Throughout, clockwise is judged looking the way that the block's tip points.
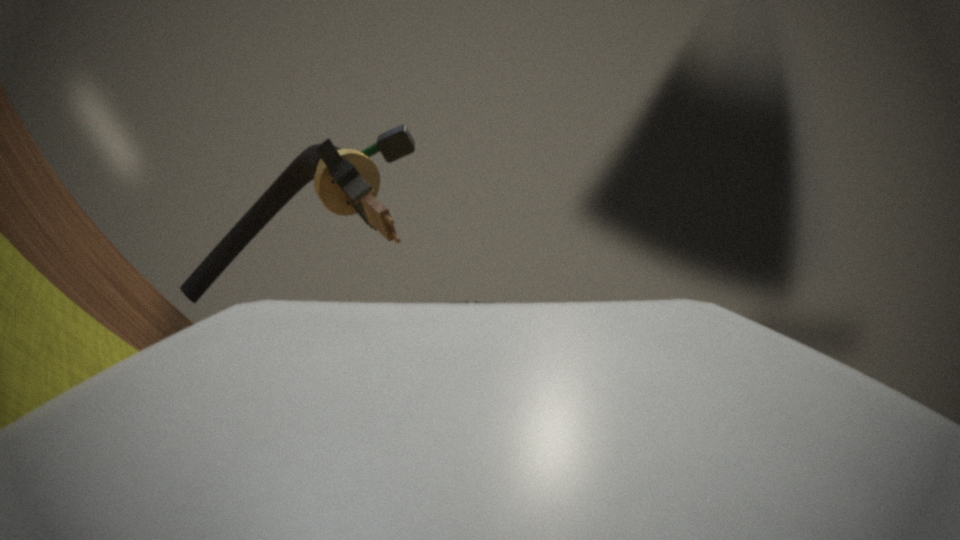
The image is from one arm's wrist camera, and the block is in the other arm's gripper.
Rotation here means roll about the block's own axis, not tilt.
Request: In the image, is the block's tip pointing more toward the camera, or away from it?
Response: Toward
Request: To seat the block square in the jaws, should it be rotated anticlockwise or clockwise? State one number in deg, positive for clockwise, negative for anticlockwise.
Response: 14
